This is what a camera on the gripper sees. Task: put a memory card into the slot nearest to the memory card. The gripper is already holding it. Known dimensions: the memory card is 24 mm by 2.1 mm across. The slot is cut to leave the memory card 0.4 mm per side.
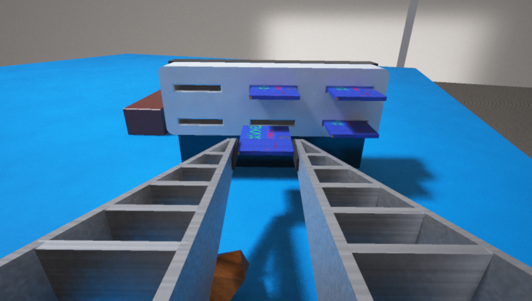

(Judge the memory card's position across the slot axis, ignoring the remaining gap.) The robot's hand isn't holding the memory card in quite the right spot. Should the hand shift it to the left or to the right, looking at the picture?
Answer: It should shift it to the right.
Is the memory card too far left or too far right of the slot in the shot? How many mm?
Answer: Left, 4.0 mm
